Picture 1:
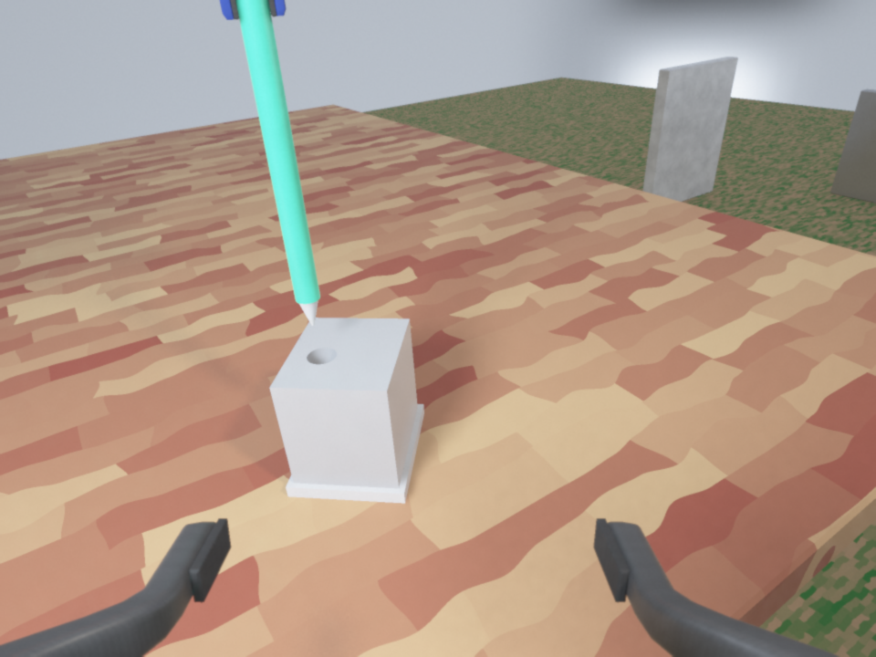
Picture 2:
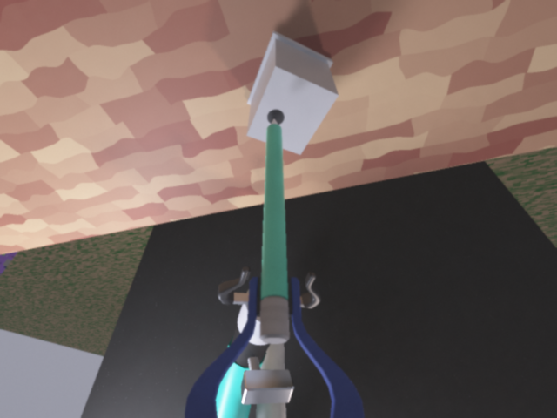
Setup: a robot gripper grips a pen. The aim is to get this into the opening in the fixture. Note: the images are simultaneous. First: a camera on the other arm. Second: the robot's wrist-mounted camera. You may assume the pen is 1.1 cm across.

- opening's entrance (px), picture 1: (321,355)
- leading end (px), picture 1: (313,324)
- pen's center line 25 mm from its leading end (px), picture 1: (303,275)
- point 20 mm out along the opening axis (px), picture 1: (314,318)
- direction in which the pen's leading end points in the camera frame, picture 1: [0.06, 0.85, 0.52]
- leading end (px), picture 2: (274,119)
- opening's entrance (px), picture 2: (275,117)
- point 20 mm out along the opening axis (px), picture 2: (275,131)
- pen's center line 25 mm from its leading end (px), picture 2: (274,139)
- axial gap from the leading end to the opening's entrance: 13.6 mm
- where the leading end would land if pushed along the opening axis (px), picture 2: (274,110)
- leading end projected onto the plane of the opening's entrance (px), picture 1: (317,349)
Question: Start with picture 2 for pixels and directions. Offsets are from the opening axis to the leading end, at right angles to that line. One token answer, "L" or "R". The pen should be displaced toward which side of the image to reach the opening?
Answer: R
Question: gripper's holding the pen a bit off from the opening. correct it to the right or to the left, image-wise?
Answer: to the right
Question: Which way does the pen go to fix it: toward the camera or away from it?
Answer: Away from the camera, 6.0 mm.
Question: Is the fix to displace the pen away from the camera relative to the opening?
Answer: Yes
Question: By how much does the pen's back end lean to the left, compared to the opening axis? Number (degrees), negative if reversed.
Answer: 0
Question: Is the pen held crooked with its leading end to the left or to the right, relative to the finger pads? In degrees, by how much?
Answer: 0°
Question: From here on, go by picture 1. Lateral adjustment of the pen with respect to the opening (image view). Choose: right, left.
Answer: Right
